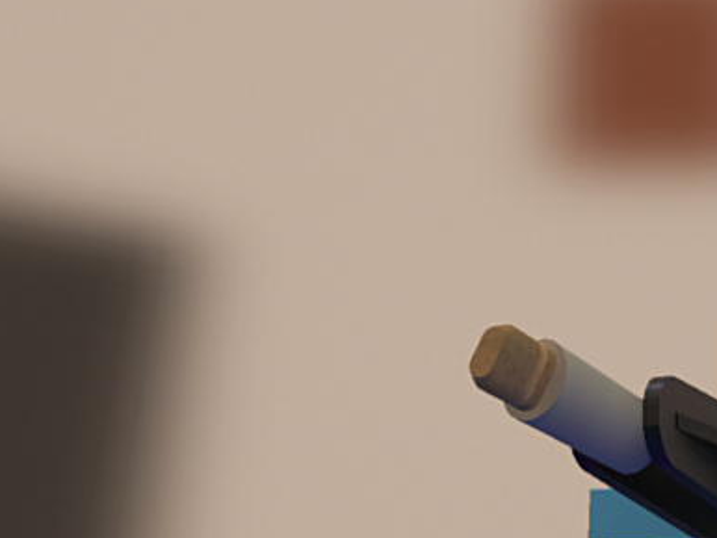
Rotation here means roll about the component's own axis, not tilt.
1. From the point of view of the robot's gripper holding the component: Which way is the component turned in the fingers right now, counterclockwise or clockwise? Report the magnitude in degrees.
Counterclockwise, 24°
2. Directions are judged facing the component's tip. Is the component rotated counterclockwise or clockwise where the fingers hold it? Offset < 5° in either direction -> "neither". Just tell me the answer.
Clockwise
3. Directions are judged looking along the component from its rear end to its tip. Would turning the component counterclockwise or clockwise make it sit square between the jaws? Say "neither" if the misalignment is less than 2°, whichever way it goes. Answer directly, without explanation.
Clockwise
